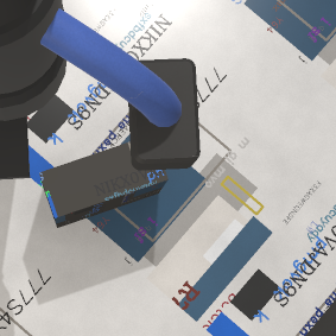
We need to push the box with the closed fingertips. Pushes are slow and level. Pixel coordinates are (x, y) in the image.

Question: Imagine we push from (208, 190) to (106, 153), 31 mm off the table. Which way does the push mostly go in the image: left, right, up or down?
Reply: left

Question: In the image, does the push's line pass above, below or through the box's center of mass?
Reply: Above it

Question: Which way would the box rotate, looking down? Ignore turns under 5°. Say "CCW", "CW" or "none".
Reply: CCW
